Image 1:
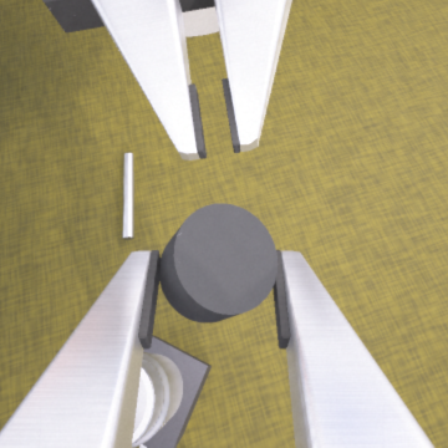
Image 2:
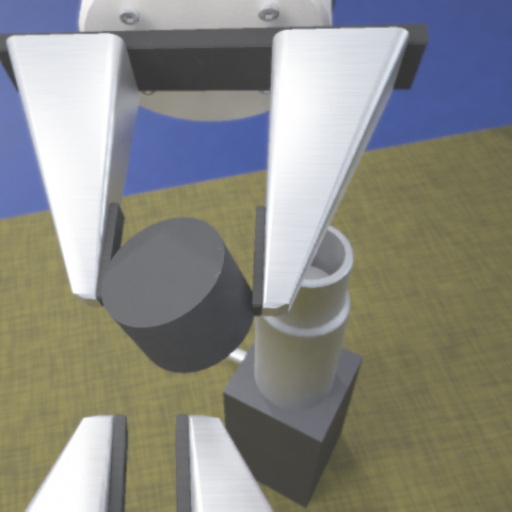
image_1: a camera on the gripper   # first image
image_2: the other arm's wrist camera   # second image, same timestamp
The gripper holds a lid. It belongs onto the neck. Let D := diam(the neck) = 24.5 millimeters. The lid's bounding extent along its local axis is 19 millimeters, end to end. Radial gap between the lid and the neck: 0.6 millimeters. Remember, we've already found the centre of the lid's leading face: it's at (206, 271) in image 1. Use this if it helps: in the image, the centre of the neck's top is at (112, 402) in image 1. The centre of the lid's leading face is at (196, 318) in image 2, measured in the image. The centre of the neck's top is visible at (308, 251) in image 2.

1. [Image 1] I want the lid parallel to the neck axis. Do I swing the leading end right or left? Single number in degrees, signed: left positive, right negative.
-19.4
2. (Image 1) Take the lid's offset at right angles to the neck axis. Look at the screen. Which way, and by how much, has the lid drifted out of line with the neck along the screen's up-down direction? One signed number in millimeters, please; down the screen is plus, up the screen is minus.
-34.4 mm
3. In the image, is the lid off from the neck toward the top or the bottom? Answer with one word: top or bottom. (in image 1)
top
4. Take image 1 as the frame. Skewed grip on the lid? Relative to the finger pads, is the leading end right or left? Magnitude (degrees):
Left, 19.4°
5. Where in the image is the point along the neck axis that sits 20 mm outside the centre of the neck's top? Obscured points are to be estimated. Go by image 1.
(92, 409)
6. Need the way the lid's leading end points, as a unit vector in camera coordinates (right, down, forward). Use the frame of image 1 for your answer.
[-0.33, 0.47, 0.82]
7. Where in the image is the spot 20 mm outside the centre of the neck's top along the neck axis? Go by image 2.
(314, 200)
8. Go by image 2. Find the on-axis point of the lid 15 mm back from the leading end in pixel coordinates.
(169, 281)
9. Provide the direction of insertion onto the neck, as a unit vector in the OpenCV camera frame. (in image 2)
[0.10, 0.64, 0.76]
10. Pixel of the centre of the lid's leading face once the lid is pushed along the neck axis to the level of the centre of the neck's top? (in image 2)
(200, 351)
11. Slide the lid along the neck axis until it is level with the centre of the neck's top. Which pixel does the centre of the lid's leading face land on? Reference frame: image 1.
(207, 280)
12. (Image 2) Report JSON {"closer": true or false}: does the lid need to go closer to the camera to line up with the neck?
{"closer": false}
